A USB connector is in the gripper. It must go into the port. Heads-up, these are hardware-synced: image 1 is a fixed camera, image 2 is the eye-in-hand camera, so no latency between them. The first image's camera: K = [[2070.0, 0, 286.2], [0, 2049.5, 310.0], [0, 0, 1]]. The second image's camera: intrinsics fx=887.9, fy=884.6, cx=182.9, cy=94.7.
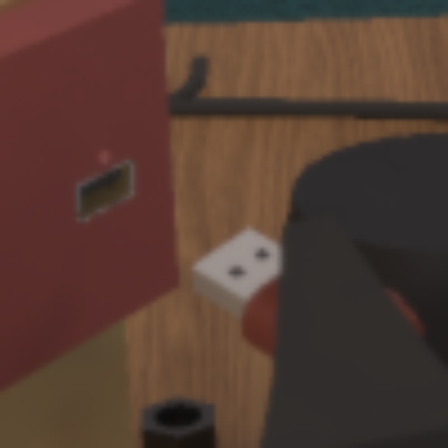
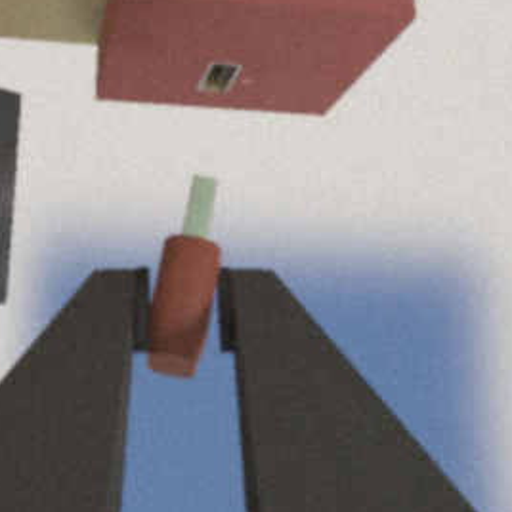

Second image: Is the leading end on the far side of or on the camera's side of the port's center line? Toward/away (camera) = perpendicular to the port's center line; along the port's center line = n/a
camera's side
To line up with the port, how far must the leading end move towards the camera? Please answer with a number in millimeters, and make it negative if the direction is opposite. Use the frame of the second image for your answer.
-5.0
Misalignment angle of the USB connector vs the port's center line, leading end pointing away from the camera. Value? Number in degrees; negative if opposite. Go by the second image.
+9
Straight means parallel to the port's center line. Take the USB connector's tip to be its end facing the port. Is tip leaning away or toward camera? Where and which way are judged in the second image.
away
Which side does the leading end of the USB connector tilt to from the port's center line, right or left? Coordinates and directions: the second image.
right
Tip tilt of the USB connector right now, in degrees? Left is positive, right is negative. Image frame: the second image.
-11°
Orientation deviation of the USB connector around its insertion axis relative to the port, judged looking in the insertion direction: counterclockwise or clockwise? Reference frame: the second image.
counterclockwise
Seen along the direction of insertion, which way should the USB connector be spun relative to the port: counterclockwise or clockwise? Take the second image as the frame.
It should be spun clockwise.
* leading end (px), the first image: [220, 257]
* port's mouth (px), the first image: [105, 190]
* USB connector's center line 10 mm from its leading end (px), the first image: [272, 288]
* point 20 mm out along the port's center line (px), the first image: [213, 217]
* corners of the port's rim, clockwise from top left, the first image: [76, 188], [131, 160], [133, 192], [79, 220]
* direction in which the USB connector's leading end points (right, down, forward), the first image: [-0.74, -0.45, 0.50]
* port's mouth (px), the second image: [218, 77]
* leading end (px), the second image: [205, 190]
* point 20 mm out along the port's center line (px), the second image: [220, 176]
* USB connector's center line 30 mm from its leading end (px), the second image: [172, 357]
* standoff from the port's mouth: 24.2 mm
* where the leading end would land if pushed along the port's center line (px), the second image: [203, 67]
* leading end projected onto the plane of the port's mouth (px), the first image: [89, 223]
